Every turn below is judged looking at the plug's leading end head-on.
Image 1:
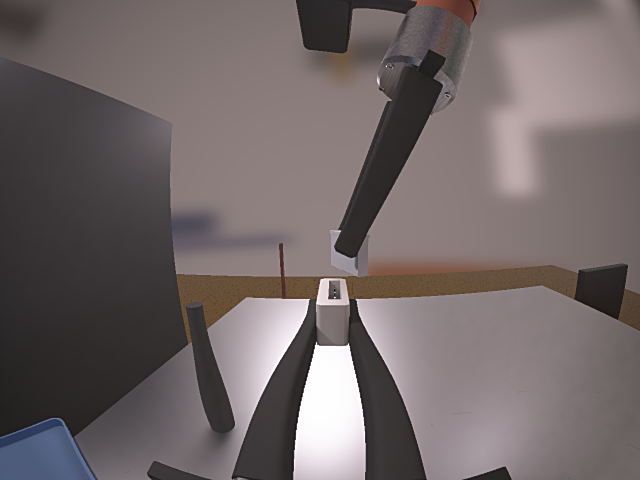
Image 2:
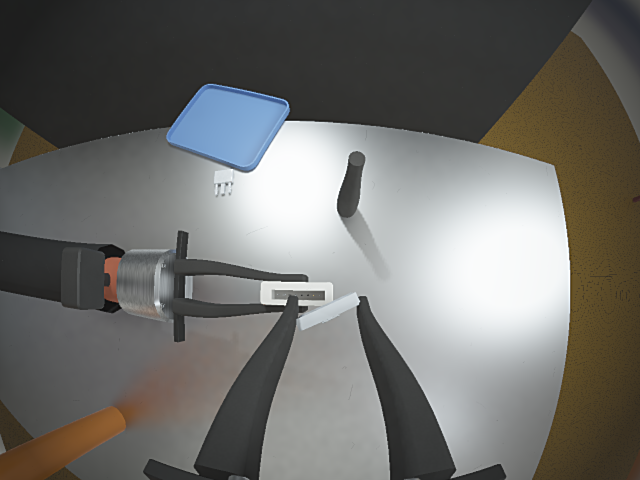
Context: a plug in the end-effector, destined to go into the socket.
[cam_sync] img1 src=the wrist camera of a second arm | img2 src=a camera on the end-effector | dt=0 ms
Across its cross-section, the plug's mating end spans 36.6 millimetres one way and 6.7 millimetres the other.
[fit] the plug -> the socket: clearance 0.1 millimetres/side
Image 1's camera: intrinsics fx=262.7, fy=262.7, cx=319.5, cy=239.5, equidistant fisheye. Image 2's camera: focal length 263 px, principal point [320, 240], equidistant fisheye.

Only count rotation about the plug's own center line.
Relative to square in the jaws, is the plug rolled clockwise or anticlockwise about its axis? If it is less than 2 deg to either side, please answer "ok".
clockwise
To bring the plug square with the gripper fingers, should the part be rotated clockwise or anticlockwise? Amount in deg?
25 deg anticlockwise
